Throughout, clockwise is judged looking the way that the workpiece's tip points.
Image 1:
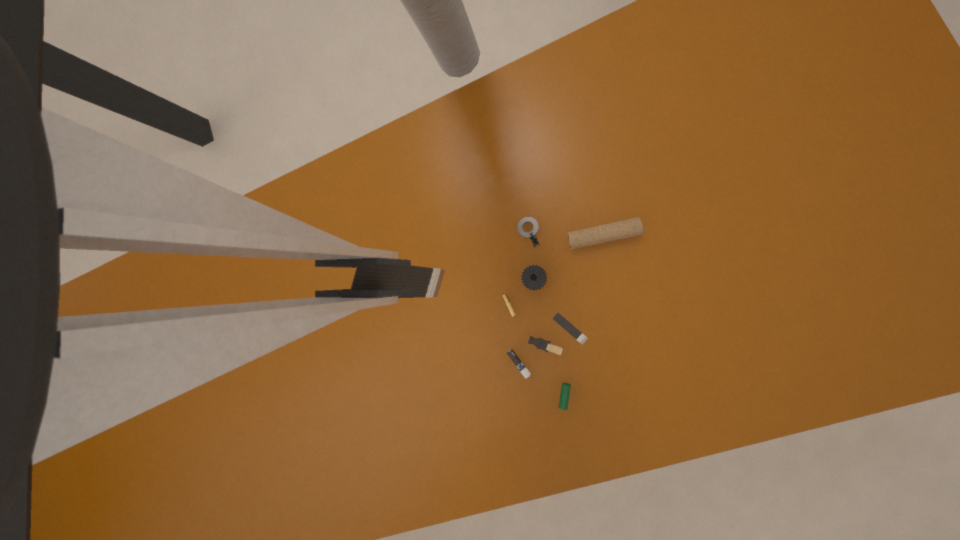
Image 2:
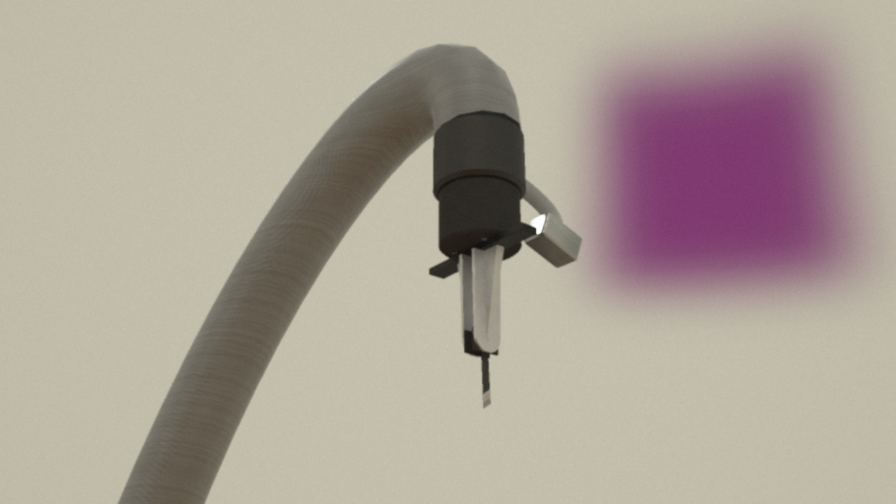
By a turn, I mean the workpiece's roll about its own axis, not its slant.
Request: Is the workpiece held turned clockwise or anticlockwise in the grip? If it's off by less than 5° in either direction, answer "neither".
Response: Clockwise
